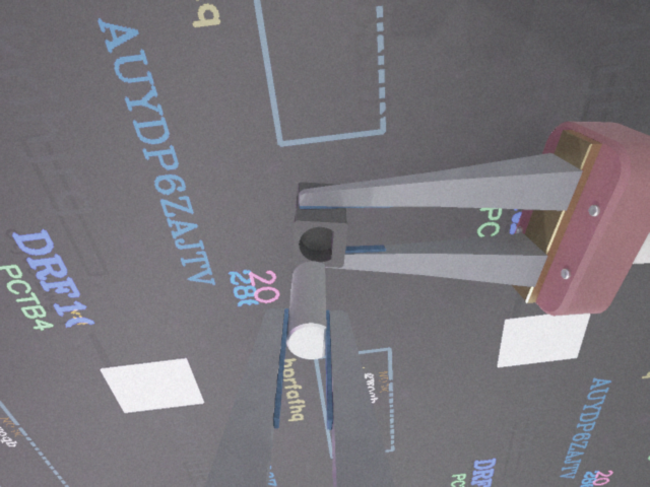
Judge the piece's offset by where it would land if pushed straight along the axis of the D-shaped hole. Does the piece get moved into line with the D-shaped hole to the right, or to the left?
right

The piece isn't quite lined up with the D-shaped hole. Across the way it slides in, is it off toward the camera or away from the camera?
away
